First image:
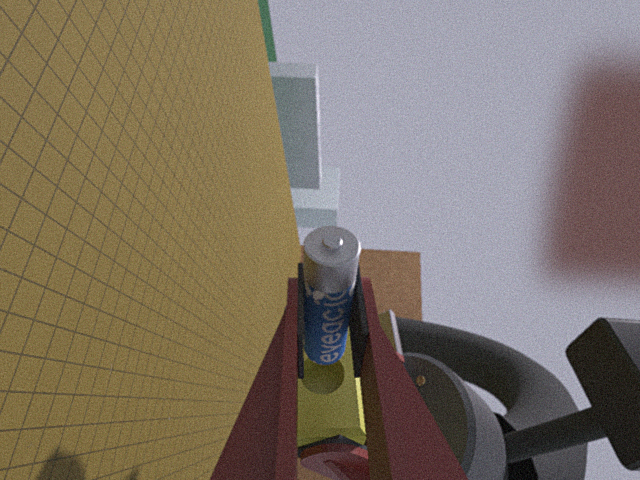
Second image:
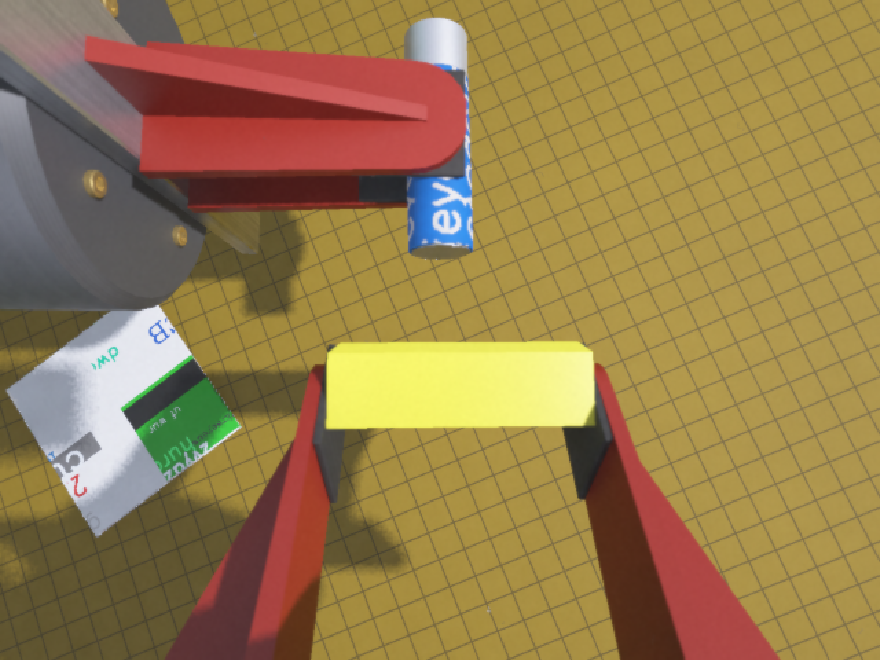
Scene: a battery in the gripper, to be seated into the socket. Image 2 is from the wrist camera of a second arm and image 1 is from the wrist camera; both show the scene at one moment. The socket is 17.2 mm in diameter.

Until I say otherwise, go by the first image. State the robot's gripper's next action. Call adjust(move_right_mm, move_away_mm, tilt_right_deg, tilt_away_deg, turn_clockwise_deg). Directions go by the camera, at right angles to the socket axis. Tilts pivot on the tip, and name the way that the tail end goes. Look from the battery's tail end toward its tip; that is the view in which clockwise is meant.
adjust(0.0, 0.7, 0, 1, 0)
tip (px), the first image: [324, 345]
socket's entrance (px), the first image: [322, 372]
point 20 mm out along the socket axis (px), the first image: [324, 345]
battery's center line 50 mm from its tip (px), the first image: [331, 244]
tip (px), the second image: [440, 252]
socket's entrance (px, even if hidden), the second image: [444, 347]
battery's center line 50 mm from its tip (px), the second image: [435, 38]
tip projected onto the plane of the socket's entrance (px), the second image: [441, 347]
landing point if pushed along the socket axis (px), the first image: [322, 374]
